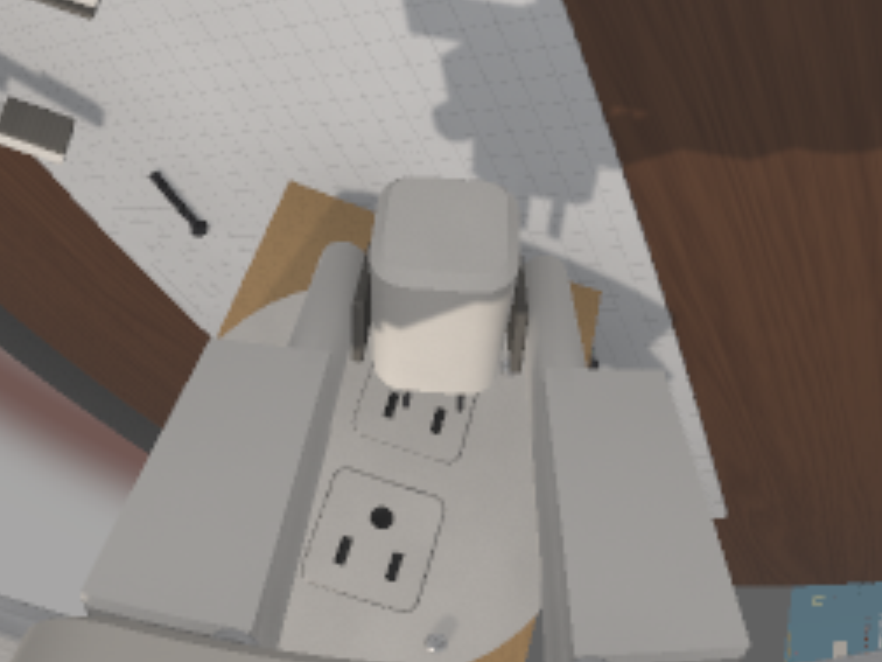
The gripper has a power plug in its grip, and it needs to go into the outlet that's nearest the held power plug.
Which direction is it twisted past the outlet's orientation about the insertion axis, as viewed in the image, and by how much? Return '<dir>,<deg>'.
counterclockwise,10

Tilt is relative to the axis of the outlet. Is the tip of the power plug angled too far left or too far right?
Too far right

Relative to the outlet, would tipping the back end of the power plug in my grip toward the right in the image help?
Yes

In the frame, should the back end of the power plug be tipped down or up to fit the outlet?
down

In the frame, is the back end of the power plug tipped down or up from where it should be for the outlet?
up
